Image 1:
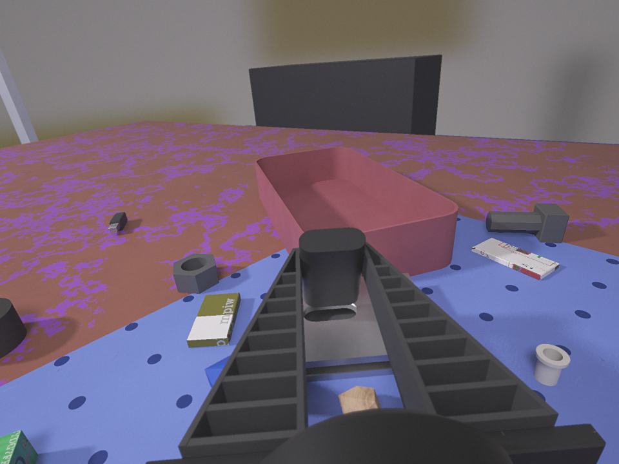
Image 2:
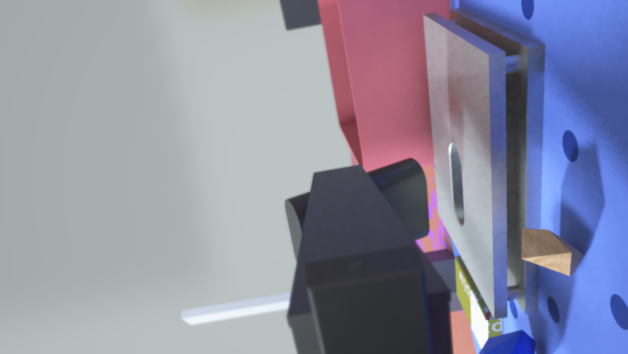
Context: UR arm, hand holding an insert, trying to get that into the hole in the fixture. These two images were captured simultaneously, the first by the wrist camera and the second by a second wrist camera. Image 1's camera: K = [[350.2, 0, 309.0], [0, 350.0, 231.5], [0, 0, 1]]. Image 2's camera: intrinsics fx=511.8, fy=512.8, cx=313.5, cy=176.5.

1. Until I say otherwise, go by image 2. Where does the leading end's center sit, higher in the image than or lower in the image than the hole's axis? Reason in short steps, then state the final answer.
Leading end at [416, 198], hole at [456, 185]
Gap along the axis ≈ 16.8 mm
Pushed straight in, it lands at [460, 190]
Its miss has a component of 5.9 px down in the image
Scale that way ≈ 2.63 px/mm
Offset = 5.9 / 2.63 = 2.2 mm
=> Lower

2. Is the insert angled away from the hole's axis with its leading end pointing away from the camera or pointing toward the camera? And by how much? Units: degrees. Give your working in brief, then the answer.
If it were straight, the insert would be seen about 81° from end-on
It's seen about 63° from end-on
Its tail end leans 81 - 63 = 18° toward the camera, so its leading end points away from the camera
=> Away, 18°

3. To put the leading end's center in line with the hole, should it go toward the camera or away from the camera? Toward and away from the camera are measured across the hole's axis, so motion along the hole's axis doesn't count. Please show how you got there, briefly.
Image 2: leading end at [416, 198], hole at [456, 185]
Image 1: leading end at [331, 295], hole at [330, 311]
Let g be the gap along the axis, d the offset away from image 2's camera, and s the offset downward in image 2
s ≈ 2.3 mm
In image 2 it looks 15.1 mm out along the axis: 0.97 g + 0.23 d = 15.1
In image 1 it looks 1.1 mm across the axis (right is positive): -0.55 d - 0.84 s = 1.1
Solving: g = 16.9 mm, d = -5.5 mm
=> Away

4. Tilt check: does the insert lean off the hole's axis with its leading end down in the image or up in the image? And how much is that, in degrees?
Up, 9°
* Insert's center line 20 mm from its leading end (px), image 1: [331, 275]
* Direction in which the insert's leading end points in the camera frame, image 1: [0.03, 0.68, 0.73]
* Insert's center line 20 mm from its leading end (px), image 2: [370, 215]
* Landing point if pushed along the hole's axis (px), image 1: [332, 317]

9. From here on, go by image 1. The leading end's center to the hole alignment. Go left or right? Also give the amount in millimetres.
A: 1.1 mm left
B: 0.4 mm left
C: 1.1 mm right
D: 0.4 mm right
A

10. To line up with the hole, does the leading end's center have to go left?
Yes
